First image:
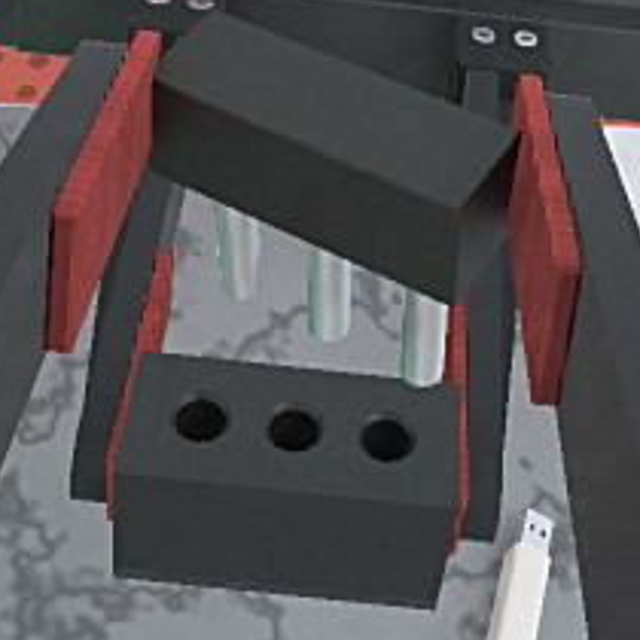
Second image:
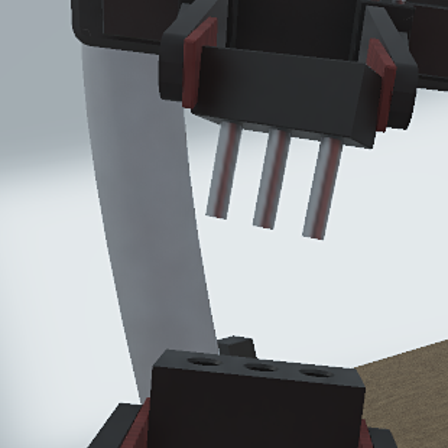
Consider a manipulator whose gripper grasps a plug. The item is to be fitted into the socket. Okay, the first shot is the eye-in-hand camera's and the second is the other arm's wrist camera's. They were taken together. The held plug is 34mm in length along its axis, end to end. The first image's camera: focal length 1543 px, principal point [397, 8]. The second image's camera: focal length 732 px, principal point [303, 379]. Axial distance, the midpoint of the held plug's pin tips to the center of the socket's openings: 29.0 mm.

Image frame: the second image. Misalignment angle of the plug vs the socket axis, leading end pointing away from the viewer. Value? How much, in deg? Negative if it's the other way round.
0
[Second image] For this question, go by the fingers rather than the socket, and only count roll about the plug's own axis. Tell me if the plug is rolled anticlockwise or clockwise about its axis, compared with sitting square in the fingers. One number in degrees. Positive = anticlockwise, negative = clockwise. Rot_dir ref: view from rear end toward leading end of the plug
-27
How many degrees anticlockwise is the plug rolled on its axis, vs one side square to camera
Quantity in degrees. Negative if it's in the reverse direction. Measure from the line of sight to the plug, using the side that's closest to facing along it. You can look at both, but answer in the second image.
-28
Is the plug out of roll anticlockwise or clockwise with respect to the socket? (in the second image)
clockwise
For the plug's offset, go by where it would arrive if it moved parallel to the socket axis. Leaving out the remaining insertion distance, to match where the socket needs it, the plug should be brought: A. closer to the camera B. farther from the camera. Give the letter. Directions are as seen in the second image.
A
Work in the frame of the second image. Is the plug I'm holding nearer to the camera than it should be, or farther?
It's farther than it should be.
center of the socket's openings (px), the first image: [294, 426]
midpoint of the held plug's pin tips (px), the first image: [329, 325]
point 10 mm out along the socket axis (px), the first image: [299, 377]
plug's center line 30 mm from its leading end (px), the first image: [328, 130]
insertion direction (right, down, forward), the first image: [-0.11, 0.78, 0.62]
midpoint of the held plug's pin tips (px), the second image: [262, 227]
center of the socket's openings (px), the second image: [261, 367]
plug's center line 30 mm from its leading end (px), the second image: [290, 82]
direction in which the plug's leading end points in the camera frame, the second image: [-0.20, 0.96, 0.20]
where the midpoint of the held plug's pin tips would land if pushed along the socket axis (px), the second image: [249, 359]
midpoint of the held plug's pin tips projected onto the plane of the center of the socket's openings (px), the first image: [309, 477]
